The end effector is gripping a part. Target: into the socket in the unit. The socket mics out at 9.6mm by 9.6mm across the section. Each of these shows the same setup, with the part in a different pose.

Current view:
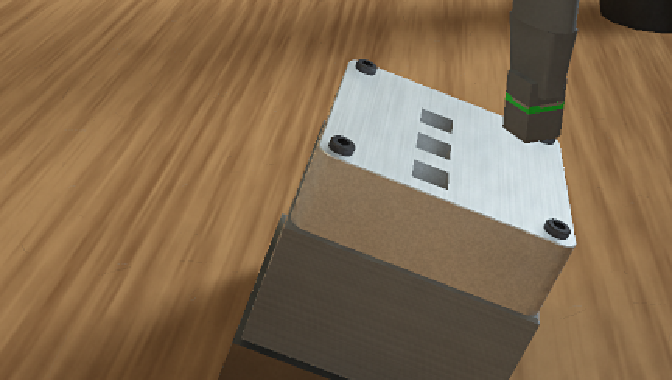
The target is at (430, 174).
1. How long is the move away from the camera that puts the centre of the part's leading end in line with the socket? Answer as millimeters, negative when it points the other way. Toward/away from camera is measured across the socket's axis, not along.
24
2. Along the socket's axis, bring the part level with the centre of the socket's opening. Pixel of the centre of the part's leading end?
(474, 246)
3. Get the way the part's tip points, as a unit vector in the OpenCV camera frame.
[-0.02, 0.91, 0.41]

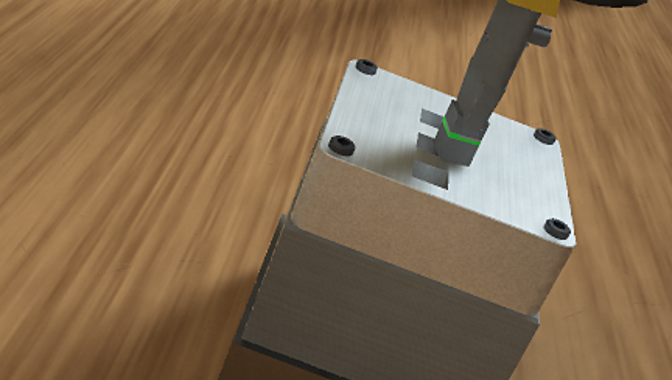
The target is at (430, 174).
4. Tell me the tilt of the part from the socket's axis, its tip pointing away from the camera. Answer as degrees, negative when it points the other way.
0
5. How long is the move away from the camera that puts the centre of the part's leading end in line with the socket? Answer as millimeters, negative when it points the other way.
-15
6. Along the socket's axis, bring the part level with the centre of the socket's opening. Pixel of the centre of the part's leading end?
(449, 156)
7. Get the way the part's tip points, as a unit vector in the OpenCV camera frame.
[-0.34, 0.84, 0.43]

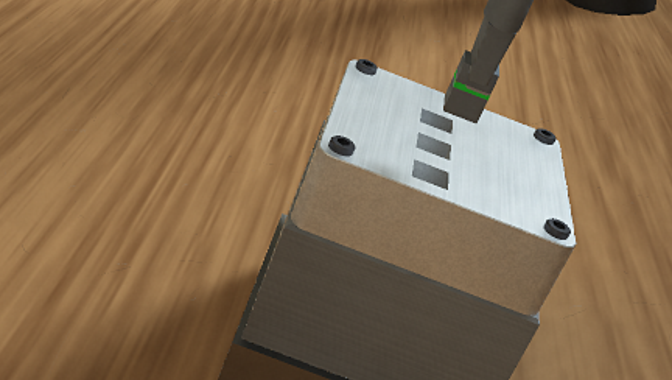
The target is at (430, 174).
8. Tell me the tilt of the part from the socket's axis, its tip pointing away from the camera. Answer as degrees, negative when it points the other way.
0
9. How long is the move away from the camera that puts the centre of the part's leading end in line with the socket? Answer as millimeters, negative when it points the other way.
0
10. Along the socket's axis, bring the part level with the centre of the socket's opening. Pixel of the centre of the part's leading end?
(430, 174)
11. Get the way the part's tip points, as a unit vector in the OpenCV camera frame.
[-0.34, 0.84, 0.43]

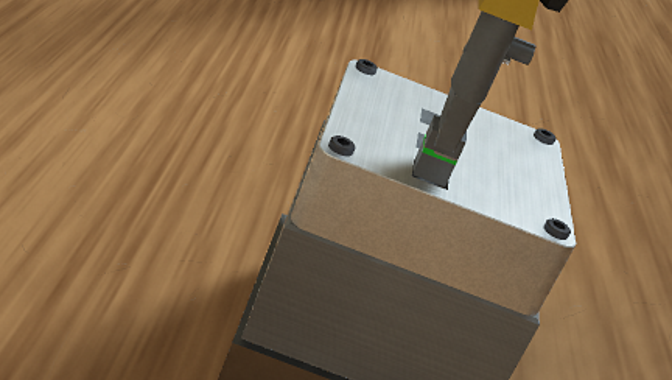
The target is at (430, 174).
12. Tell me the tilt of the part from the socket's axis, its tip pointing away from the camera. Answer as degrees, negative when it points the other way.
0
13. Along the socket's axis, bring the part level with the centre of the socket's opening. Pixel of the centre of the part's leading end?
(429, 173)
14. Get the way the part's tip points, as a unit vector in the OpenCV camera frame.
[-0.34, 0.84, 0.43]

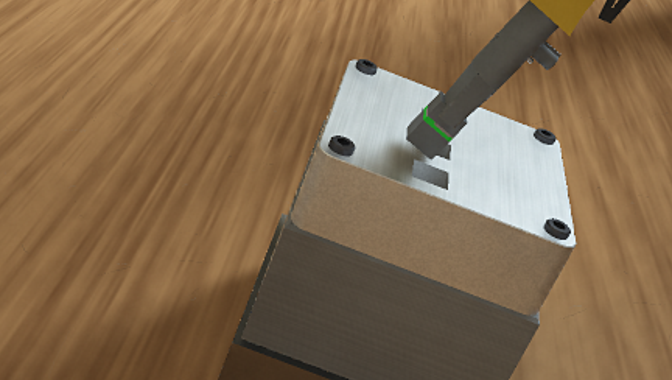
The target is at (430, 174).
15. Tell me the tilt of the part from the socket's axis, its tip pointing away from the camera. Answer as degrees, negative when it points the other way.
-9
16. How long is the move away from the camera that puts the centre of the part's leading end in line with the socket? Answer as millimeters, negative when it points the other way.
-7
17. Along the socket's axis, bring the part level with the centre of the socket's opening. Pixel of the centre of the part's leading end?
(414, 153)
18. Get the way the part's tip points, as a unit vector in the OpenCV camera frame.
[-0.65, 0.70, 0.30]

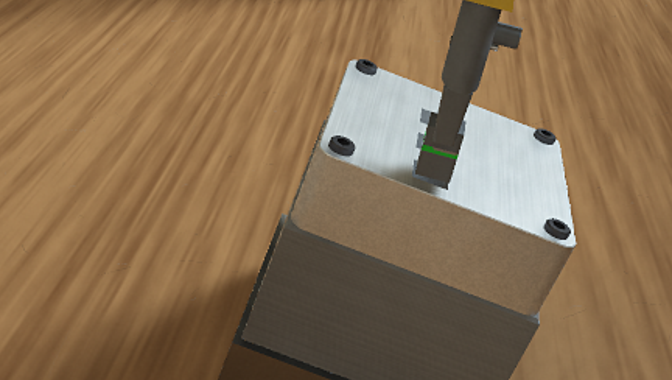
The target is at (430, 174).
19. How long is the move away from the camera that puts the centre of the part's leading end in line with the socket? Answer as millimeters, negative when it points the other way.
3
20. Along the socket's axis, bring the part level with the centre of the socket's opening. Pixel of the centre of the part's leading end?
(429, 179)
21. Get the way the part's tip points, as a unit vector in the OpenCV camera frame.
[-0.22, 0.88, 0.42]

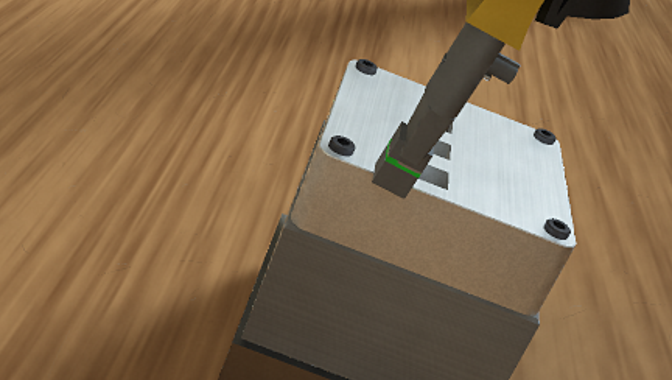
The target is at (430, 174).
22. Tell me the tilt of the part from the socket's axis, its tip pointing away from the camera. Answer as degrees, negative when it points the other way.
1
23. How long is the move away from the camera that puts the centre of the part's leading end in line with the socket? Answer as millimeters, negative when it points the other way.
16
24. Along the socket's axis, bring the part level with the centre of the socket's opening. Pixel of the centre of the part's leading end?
(386, 186)
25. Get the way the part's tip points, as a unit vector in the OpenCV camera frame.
[-0.46, 0.76, 0.45]
